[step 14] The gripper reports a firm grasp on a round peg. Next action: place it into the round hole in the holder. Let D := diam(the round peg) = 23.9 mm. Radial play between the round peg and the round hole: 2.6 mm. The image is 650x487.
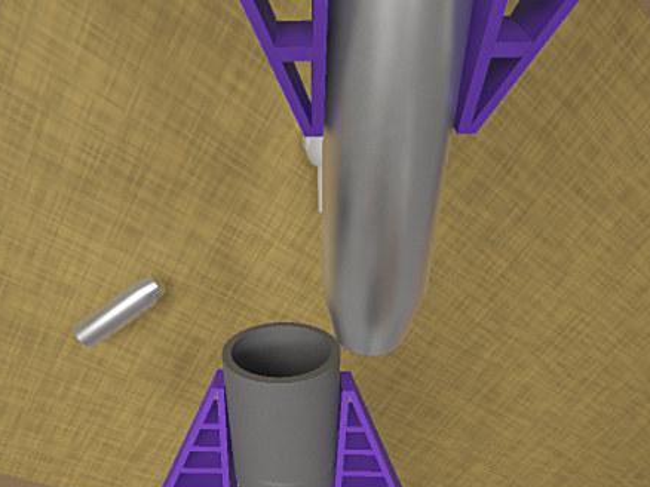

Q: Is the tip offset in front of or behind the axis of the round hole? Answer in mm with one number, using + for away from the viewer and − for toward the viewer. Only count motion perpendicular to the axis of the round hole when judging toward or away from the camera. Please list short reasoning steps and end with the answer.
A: Tip at x=369, y=335, round hole at x=281, y=349
Gap along the axis ≈ 12.7 mm
Pushed straight in, it lands at x=365, y=378
Its miss has a component of 27.7 px toward the viewer
Scale that way ≈ 1.95 px/mm
Offset = 27.7 / 1.95 = 14.2 mm
=> -14.2
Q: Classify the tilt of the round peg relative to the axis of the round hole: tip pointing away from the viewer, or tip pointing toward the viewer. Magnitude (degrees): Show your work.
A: If it were straight, the round peg would be seen about 61° from end-on
It's seen about 56° from end-on
Its back end leans 61 - 56 = 5° toward the viewer, so its tip points away from the viewer
=> Away, 5°
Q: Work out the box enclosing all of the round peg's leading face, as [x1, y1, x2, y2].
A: [336, 318, 402, 355]
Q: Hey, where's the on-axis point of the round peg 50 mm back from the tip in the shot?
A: x=388, y=109
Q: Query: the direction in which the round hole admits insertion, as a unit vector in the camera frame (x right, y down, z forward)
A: [0.02, 0.85, 0.52]
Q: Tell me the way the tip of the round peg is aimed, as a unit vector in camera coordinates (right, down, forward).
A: [0.03, 0.80, 0.60]
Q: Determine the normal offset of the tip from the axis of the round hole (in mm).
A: 27.2 mm
